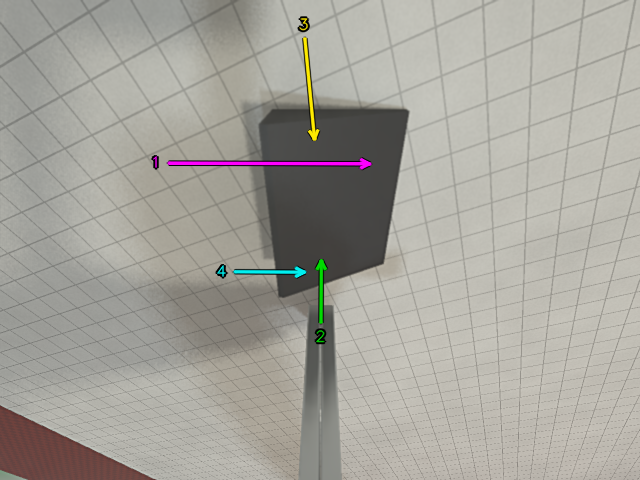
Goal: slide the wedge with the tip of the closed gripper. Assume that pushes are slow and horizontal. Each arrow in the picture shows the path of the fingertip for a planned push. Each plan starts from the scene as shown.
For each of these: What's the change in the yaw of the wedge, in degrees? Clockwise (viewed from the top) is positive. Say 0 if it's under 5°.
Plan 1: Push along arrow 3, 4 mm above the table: 0
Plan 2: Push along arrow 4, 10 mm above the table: -20
